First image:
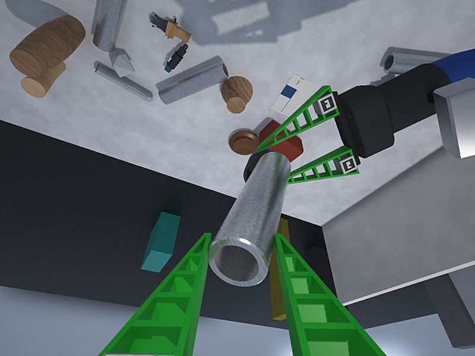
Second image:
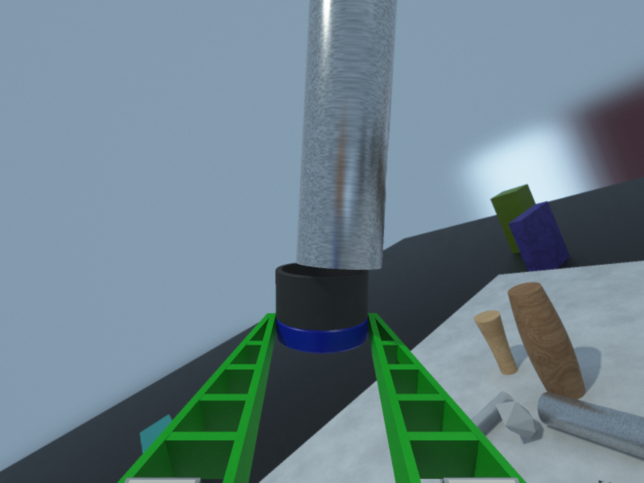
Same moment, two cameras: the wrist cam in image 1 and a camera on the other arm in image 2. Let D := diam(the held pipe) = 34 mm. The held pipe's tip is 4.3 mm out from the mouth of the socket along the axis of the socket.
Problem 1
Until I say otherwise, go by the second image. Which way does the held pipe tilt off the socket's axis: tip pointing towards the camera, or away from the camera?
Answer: Towards
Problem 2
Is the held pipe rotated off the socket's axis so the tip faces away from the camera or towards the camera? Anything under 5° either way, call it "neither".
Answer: neither
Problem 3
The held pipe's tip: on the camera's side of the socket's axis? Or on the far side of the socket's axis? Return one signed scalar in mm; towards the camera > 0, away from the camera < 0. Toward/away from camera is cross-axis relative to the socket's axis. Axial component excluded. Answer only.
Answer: 16
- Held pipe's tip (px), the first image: (273, 167)
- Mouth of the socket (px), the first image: (262, 176)
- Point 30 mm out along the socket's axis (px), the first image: (259, 190)
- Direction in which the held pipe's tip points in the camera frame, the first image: [0.27, -0.41, 0.87]
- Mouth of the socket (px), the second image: (322, 268)
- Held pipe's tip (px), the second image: (338, 264)
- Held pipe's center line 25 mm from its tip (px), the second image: (342, 201)
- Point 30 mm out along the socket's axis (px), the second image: (322, 200)
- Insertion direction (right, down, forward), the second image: [0.00, 1.00, 0.10]
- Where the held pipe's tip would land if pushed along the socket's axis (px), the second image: (338, 275)
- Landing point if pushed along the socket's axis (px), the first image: (274, 166)
